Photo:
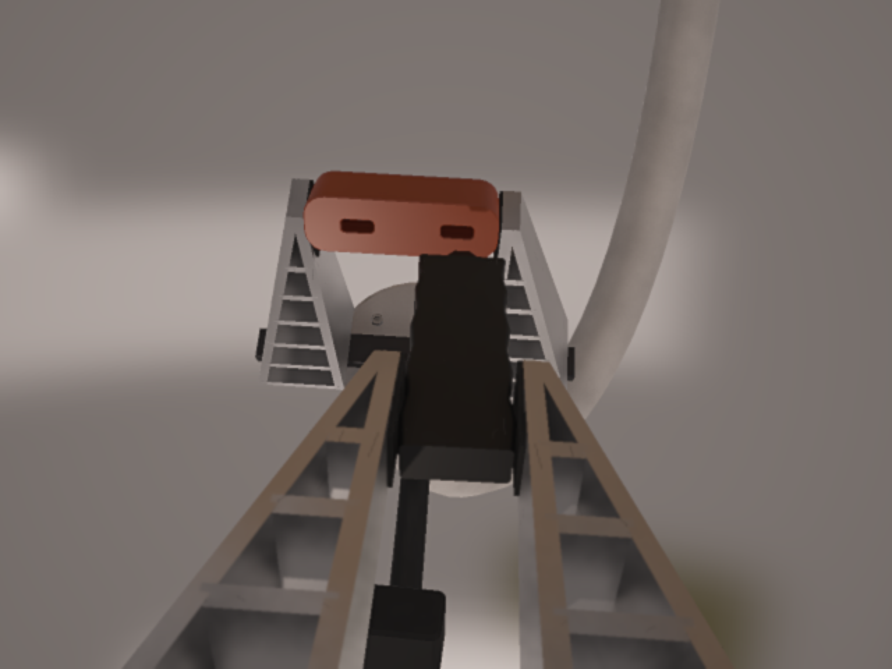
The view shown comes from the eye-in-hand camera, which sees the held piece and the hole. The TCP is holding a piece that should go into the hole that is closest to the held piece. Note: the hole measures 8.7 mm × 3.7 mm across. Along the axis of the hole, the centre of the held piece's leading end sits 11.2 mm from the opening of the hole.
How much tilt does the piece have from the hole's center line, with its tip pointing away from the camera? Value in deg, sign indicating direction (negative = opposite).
2

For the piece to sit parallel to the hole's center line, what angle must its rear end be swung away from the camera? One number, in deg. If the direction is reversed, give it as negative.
2

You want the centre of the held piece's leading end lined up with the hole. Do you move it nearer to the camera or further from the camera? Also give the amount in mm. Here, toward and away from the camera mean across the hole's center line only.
0.2 mm further

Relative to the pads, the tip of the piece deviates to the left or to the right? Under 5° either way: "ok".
ok

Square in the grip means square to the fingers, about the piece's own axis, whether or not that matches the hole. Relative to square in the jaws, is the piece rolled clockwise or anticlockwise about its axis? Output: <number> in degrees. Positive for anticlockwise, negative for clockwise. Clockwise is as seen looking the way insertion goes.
0

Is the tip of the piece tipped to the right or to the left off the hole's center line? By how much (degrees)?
1° left

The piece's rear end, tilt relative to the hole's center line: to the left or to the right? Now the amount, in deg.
1° right

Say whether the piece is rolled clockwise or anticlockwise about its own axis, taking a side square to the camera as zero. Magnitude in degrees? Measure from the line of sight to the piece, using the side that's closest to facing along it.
2° clockwise

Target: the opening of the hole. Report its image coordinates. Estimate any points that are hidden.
[457, 232]

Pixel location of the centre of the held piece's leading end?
[462, 253]

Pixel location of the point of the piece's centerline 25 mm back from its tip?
[460, 305]

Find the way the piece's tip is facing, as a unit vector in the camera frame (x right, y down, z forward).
[0.03, -0.54, 0.84]

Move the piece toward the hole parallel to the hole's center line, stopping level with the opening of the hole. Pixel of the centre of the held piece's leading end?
[463, 232]
